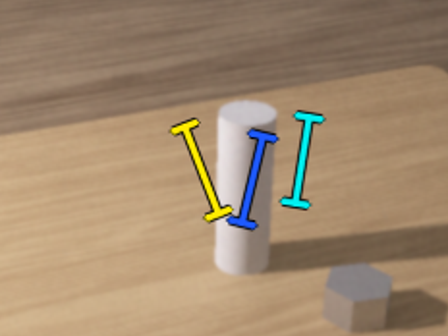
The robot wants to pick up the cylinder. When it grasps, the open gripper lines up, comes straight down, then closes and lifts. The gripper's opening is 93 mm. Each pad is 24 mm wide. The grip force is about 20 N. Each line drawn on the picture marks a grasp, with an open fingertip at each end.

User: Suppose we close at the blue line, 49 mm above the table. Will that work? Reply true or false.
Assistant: true
